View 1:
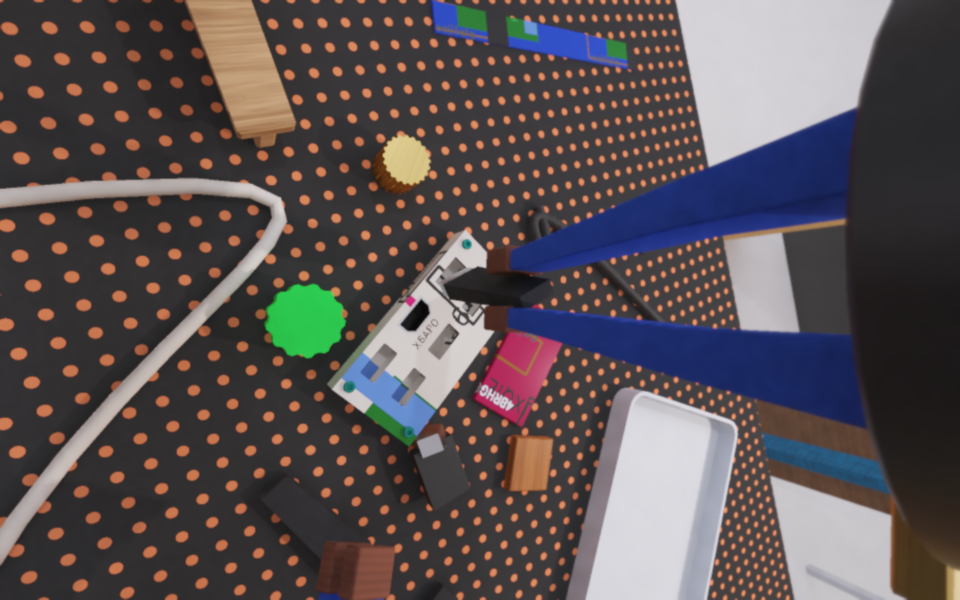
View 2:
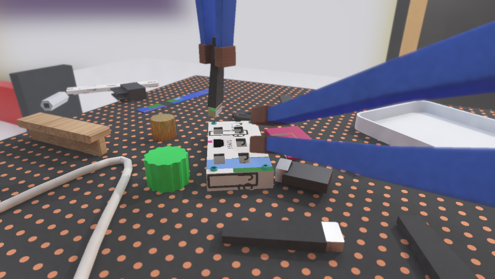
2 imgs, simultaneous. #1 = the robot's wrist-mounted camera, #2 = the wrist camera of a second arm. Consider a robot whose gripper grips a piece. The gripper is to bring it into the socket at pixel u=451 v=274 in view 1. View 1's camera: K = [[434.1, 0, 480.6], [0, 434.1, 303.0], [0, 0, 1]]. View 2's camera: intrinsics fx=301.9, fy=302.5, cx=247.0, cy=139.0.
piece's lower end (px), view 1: (454, 281)
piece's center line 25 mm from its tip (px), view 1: (478, 285)
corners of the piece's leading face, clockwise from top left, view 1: (438, 282), (465, 267), (470, 280), (444, 294)
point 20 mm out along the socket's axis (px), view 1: (467, 272)
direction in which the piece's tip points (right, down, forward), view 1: [-0.47, -0.11, 0.87]
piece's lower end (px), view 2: (215, 113)
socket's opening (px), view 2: (218, 130)
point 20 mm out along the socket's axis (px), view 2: (217, 110)
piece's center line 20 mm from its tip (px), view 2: (216, 93)
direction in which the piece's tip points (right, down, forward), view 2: [-0.10, 0.87, 0.48]
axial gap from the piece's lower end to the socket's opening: 20.1 mm
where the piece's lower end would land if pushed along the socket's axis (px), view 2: (215, 133)
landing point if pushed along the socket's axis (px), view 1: (438, 283)
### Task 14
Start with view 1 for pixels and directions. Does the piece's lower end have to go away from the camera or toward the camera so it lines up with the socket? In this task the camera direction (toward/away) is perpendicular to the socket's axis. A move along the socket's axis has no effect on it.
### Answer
away
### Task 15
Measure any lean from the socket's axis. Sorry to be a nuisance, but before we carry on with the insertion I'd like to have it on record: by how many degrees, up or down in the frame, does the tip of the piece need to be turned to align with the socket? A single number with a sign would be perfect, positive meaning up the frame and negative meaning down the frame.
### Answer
-7°
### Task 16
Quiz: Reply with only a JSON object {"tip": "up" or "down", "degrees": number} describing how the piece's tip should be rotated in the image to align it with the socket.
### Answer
{"tip": "down", "degrees": 7}
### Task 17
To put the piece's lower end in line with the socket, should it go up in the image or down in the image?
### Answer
up
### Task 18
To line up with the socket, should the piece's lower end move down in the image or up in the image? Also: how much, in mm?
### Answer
up, 3.5 mm
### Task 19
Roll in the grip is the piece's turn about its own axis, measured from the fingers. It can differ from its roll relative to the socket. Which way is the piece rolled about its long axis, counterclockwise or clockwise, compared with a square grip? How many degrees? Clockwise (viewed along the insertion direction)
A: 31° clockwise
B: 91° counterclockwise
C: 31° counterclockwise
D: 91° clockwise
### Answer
C
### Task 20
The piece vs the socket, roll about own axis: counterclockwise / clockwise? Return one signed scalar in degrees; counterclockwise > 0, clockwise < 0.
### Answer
-21
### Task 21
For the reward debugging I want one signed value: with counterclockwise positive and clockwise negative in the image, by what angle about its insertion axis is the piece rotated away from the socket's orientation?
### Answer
-21°
